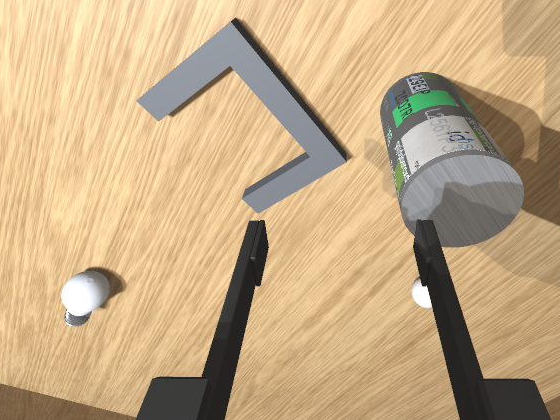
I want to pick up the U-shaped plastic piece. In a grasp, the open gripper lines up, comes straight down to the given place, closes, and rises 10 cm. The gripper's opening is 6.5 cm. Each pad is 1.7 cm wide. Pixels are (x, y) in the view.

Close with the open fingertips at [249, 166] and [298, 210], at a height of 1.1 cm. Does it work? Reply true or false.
true
